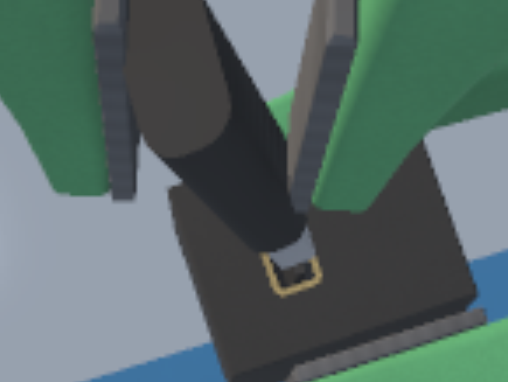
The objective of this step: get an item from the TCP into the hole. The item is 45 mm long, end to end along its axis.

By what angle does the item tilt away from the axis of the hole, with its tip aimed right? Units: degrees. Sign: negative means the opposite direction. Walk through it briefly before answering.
Tip at (285,217)
30 mm back along its center line: (221,131)
If it were straight, that would be at (301,101)
The difference has a component of 76.0 px left
At about 10.76 px/mm, that's 76.0 / 10.76 = 7.1 mm
Its tail end leans asin(7.1 / 30) = 14° that way, so its tip points right
Answer: 14
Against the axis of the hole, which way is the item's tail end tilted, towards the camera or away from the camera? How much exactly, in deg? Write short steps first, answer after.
Tip at (285,217)
30 mm back along its center line: (221,131)
If it were straight, that would be at (301,101)
The difference has a component of 33.1 px towards the camera
At about 10.56 px/mm, that's 33.1 / 10.56 = 3.1 mm
Its tail end leans asin(3.1 / 30) = 6° that way, so its tip points away from the camera
Answer: towards, 6°
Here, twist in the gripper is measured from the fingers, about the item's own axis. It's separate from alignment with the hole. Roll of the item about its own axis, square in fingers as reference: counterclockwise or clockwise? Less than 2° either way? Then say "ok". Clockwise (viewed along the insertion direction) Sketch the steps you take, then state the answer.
Across its tip, its midline runs from (268,224) to (303,210)
Square in the fingers, that would run from (267,218) to (304,217)
So it's rolled about 20° counterclockwise
Answer: counterclockwise
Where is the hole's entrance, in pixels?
(282,240)
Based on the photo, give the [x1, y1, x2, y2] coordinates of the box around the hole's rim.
[249, 190, 316, 290]
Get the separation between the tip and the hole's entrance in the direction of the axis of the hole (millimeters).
8.3 mm
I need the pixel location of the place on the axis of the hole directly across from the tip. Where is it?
(285,217)
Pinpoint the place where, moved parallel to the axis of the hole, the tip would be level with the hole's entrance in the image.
(282,240)
